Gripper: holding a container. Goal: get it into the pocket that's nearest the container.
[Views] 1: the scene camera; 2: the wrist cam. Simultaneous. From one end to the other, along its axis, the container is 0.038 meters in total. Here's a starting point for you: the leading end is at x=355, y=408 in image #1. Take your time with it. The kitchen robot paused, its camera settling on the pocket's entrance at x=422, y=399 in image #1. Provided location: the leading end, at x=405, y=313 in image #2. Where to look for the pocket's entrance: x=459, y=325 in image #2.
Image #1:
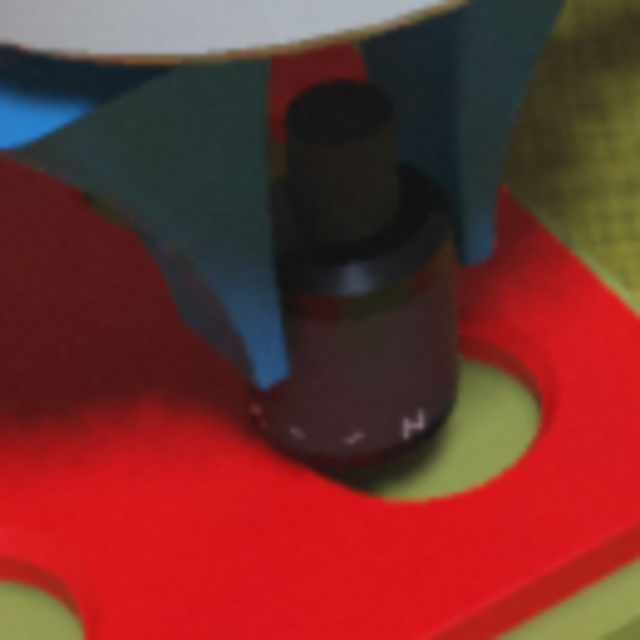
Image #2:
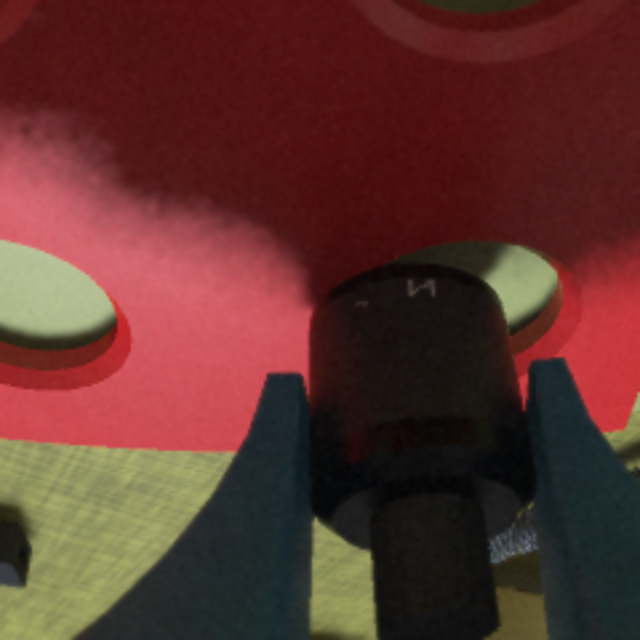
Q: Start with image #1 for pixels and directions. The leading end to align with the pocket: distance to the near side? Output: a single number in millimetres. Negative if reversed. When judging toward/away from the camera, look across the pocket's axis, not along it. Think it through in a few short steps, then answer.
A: Image #1: leading end at x=355, y=408, pocket at x=422, y=399
Image #2: leading end at x=405, y=313, pocket at x=459, y=325
Let g be the gap along the axis, d the offset away from image #1's camera, and s the offset to the right in image #1
s ≈ -6.9 mm
In image #1 it looks -0.3 mm out along the axis: 0.74 g + 0.67 d + 0.01 s = -0.3
In image #2 it looks -2.2 mm out along the axis: 0.79 g - 0.48 d + 0.38 s = -2.2
Solving: g = 0.2 mm, d = -0.6 mm
=> -0.6
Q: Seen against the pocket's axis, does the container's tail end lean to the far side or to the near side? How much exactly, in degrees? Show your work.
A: Leading end at x=355, y=408
30 mm back along its center line: x=342, y=178
If it were straight, that would be at x=342, y=178
The difference has a component of 0.0 px to the near side
At about 6.25 px/mm, that's 0.0 / 6.25 = 0.0 mm
Its tail end leans asin(0.0 / 30) = 0° that way
=> 0 deg
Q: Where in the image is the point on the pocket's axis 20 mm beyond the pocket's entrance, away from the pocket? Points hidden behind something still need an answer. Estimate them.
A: x=415, y=248
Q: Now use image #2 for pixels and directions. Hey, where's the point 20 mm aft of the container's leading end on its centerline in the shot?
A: x=421, y=464
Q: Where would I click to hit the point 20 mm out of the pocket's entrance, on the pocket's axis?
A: x=481, y=472
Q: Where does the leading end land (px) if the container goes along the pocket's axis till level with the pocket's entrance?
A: x=405, y=312
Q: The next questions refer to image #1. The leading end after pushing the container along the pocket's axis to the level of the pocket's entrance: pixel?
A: x=355, y=410
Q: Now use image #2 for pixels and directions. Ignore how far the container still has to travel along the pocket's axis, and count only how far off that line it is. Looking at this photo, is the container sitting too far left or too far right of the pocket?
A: It's sitting too far left.
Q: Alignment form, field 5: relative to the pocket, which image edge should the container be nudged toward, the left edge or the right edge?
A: Right edge
